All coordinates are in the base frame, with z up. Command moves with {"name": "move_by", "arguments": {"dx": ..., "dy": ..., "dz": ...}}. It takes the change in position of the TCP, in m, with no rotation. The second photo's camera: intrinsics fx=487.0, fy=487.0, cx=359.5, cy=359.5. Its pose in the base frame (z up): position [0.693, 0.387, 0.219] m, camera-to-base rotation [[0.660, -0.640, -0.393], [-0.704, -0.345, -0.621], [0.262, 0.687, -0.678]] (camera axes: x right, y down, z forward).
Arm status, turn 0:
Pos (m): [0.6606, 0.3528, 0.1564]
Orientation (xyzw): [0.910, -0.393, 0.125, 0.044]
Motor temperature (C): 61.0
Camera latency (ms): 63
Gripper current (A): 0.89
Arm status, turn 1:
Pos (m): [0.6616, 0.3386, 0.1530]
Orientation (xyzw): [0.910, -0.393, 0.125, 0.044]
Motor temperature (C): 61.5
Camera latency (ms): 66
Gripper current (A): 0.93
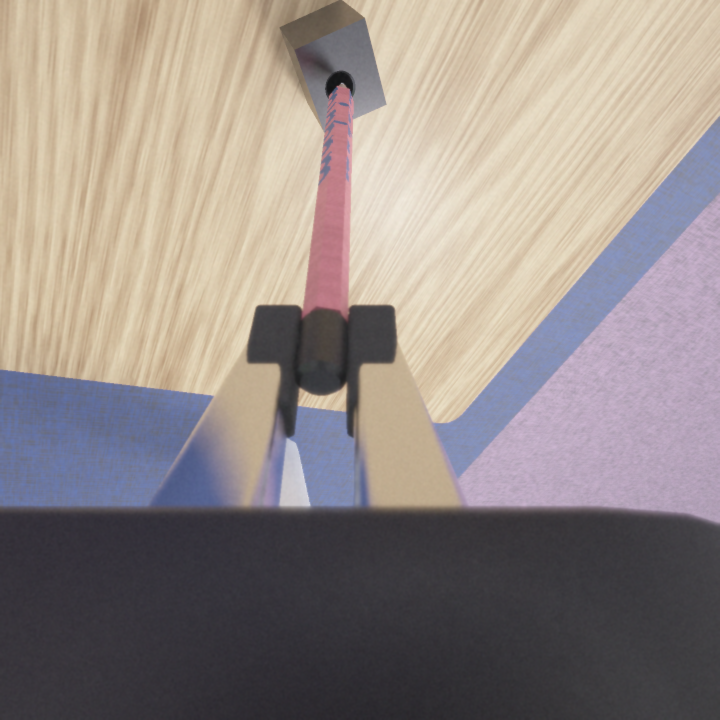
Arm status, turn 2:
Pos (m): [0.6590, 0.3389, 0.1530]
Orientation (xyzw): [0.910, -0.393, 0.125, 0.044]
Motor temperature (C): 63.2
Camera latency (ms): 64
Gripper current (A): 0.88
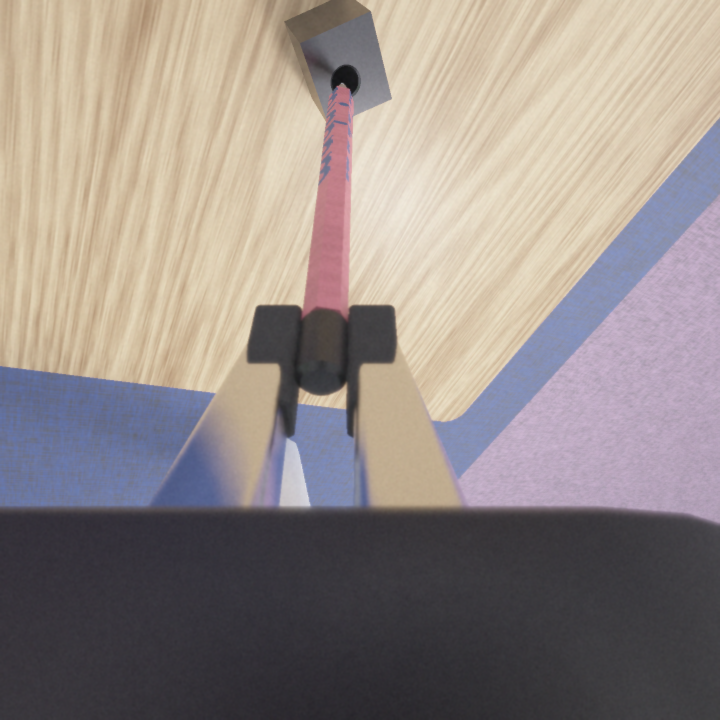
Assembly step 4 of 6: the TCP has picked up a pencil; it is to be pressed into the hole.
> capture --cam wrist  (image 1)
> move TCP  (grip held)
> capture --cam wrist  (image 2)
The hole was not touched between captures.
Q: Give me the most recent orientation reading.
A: [0.910, -0.393, 0.125, 0.044]
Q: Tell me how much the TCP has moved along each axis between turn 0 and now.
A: [-0.0016, -0.0139, -0.0034]
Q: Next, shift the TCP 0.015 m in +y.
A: {"name": "move_by", "arguments": {"dx": 0.0000, "dy": 0.0150, "dz": 0.0000}}
